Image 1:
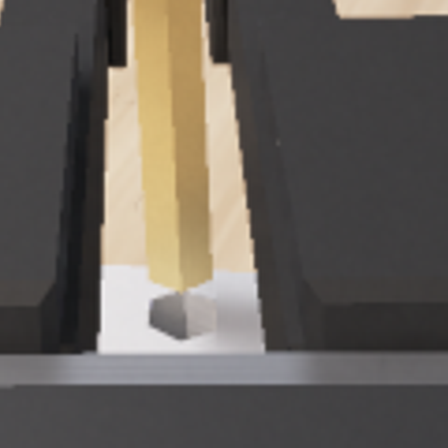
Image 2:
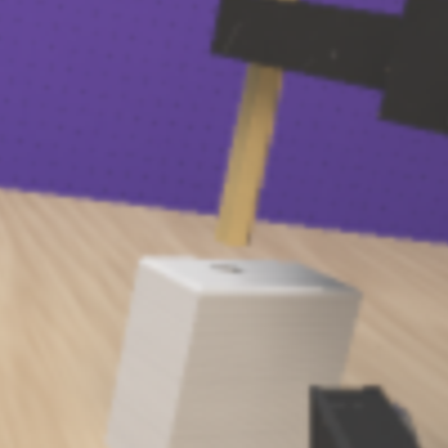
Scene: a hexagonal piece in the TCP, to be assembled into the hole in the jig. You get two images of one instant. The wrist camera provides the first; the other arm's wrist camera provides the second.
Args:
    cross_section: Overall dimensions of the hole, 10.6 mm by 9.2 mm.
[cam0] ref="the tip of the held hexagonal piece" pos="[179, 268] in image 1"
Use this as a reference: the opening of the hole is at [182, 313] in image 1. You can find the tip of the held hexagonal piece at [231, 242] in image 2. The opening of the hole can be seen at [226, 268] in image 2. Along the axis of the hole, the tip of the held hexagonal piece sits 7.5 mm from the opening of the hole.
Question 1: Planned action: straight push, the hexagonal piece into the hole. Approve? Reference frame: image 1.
Not yet. Twist the hexagonal piece 6° clockwise, as seen from its top. Then slide it straight in.
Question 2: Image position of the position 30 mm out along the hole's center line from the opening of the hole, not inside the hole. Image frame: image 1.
[173, 126]
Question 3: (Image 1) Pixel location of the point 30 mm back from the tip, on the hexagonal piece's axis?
[170, 75]
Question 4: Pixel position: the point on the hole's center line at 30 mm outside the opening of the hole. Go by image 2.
[248, 163]
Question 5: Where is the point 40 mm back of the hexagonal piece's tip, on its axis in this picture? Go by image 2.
[260, 99]
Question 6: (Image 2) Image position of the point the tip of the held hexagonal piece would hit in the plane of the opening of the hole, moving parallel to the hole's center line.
[226, 268]
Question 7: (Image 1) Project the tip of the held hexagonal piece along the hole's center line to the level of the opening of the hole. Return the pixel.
[181, 313]
